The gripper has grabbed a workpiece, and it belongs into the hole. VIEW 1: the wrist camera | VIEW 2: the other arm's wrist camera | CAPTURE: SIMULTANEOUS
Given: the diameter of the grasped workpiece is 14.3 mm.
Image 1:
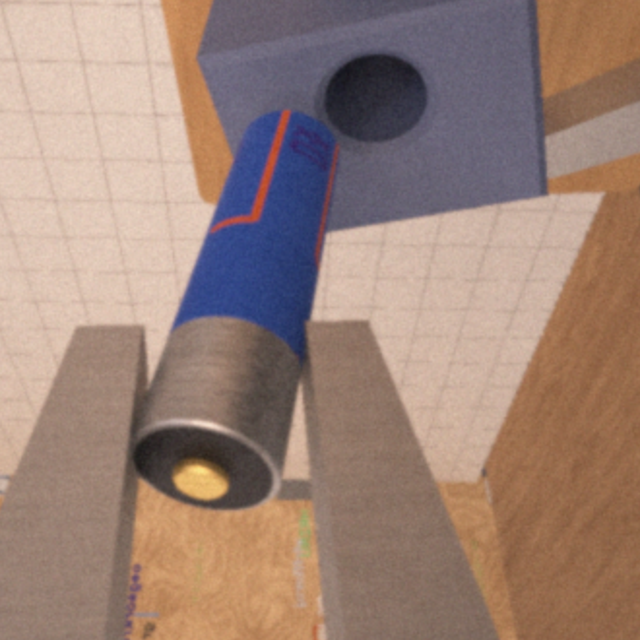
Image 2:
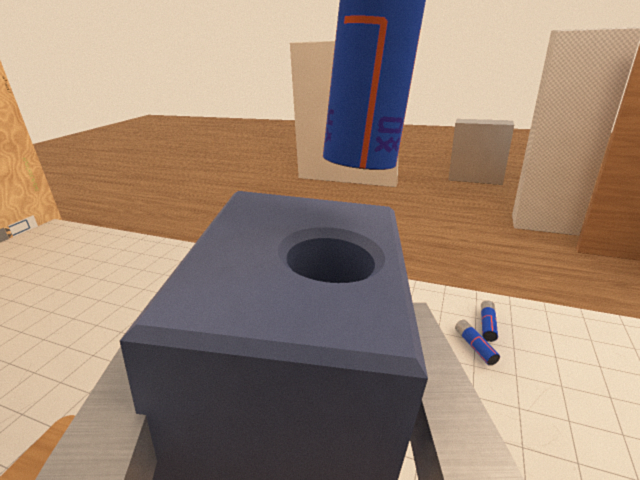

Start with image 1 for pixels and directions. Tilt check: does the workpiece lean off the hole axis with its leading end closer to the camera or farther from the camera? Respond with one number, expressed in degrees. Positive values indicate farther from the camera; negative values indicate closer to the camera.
0
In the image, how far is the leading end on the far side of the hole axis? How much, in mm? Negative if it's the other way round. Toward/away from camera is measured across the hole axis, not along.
-0.8
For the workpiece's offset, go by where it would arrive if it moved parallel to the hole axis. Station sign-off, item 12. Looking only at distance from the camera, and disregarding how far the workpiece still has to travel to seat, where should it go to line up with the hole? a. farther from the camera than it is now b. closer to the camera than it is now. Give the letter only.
a
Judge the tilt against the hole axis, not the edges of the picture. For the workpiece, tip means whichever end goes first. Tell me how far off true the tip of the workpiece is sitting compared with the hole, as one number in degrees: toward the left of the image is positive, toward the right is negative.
-7°
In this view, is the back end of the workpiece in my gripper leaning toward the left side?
Yes
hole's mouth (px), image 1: (376, 105)
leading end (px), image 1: (290, 151)
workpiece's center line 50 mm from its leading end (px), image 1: (202, 472)
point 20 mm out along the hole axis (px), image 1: (384, 183)
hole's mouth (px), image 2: (331, 251)
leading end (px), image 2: (359, 162)
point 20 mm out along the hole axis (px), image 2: (343, 142)
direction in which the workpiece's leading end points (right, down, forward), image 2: [-0.11, 0.93, 0.36]
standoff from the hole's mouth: 13.3 mm
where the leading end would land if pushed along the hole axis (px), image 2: (351, 223)
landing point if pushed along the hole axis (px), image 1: (293, 103)
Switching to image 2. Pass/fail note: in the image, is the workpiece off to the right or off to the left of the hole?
Off to the right
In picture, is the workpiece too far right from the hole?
Yes
